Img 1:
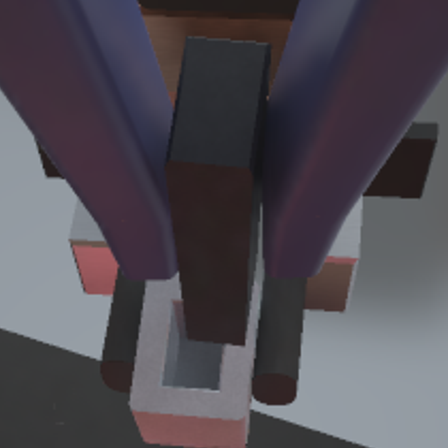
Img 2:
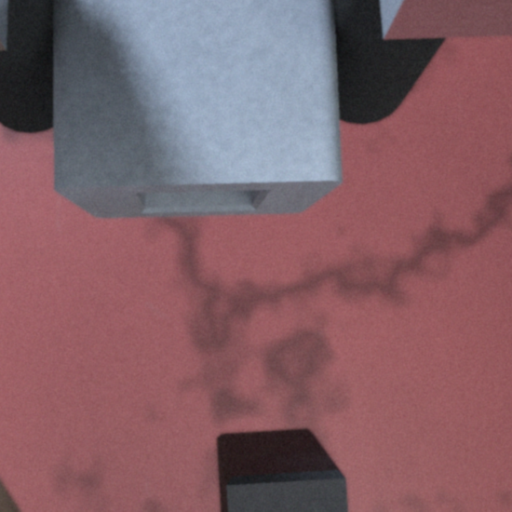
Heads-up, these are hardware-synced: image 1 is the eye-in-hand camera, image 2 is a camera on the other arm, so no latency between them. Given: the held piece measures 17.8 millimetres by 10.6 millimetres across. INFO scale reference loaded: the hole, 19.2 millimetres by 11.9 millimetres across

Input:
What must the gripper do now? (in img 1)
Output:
Swing the held piece's back end 4° away from the camera, pivoting on its leading end. Shift the held piece 6 mm left and 2 mm away from the camera. Then guide it straight in.
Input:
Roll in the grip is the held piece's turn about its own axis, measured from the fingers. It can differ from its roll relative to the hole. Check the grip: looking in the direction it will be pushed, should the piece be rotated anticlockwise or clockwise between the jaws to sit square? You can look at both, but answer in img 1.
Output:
It should be rotated anticlockwise between the jaws.
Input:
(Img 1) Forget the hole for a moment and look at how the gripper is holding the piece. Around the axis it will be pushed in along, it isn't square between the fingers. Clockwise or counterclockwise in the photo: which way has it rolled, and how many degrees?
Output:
clockwise, 8 degrees
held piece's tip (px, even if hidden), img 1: (222, 299)
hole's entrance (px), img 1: (195, 344)
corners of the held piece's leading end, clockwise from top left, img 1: (203, 254), (253, 260), (242, 344), (191, 338)
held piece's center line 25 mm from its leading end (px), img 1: (221, 236)
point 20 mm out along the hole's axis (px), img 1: (188, 303)
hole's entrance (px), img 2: (198, 202)
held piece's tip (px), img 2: (273, 449)
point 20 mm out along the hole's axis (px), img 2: (203, 405)
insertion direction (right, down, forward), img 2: [-0.02, -0.99, 0.13]
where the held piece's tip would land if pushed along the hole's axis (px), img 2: (264, 202)
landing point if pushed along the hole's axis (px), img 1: (226, 351)
